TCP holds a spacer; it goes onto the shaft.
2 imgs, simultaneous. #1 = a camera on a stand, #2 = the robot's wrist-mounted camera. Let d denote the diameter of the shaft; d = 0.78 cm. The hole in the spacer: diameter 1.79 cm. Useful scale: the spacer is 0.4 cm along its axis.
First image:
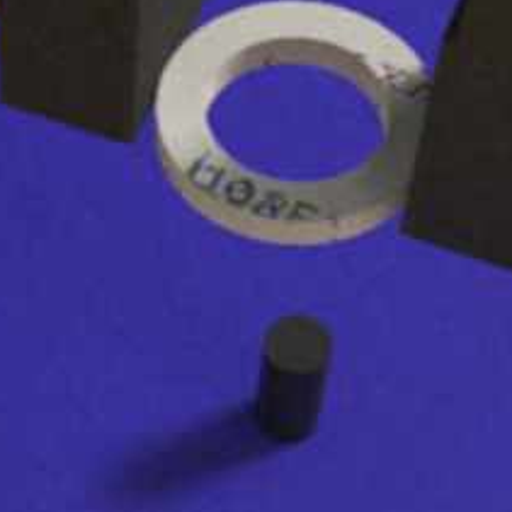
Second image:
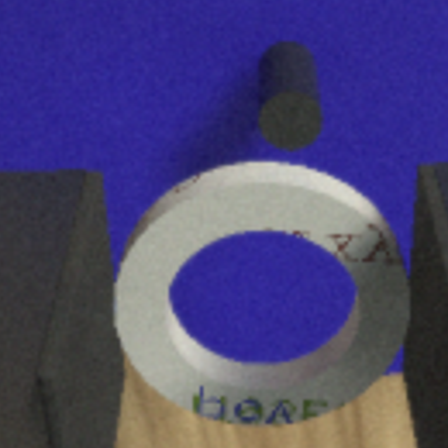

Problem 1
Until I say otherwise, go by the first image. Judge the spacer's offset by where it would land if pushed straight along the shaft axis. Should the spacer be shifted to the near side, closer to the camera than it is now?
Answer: Yes
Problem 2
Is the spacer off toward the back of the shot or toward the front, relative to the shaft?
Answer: Toward the back
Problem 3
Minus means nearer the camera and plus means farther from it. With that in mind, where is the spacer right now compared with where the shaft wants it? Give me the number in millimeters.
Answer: +0.8 mm
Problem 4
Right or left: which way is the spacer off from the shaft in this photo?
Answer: It's off to the left.
